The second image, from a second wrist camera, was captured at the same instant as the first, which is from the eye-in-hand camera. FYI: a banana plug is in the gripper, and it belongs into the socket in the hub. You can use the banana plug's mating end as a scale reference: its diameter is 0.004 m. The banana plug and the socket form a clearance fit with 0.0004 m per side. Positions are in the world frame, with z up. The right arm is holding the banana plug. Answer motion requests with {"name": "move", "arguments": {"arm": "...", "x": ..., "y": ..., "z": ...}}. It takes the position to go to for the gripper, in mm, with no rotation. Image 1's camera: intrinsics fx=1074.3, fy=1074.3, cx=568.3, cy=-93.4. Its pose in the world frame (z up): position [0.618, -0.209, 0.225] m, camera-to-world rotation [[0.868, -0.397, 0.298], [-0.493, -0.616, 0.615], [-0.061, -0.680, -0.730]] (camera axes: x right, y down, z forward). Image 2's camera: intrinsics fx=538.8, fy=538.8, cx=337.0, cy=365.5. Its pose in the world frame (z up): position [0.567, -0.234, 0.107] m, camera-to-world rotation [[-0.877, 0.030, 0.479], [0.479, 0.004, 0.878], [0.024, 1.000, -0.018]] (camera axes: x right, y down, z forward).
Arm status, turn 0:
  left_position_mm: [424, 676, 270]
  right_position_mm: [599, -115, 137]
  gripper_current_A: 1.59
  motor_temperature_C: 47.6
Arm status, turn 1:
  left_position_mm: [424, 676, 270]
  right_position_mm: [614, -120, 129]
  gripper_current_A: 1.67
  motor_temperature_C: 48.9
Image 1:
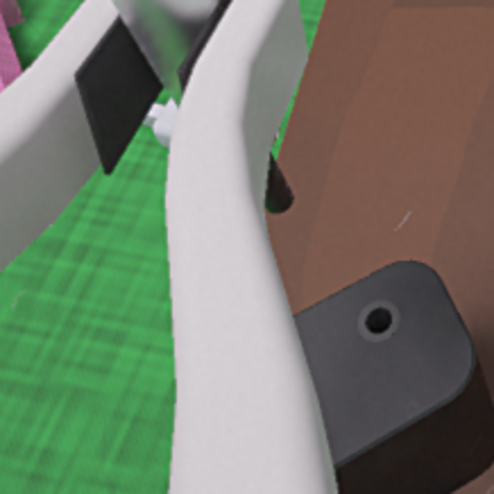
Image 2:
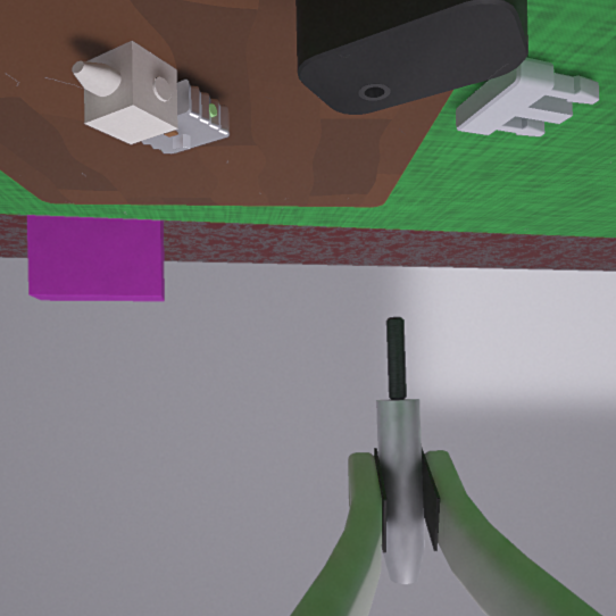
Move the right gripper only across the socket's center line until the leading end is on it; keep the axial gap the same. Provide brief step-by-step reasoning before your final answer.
Now at [614, -120, 129]
Move by [5, 3, 0]
x: 614 + 5 = 619
y: -120 + 3 = -117
z: 129 + 0 = 129
=> {"name": "move", "arguments": {"arm": "right", "x": 619, "y": -117, "z": 129}}
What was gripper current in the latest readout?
1.67 A
